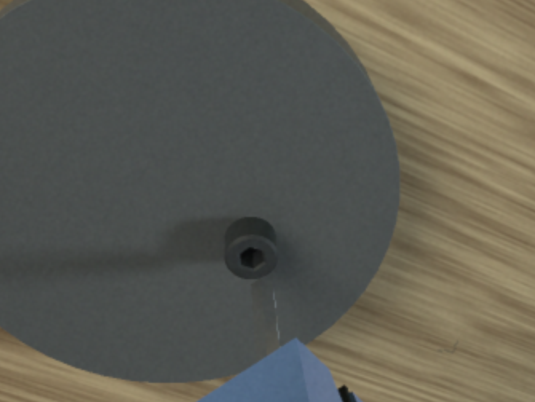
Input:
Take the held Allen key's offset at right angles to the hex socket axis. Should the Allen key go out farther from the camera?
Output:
No
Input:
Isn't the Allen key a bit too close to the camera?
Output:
No
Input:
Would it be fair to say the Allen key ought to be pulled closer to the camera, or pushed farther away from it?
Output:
pulled
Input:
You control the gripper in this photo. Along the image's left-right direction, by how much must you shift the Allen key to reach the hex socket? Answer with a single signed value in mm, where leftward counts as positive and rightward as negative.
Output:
+1.1 mm
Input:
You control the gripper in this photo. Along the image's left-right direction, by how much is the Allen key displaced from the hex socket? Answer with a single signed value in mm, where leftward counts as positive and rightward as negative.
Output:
-1.1 mm
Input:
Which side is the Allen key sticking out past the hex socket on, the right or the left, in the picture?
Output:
right
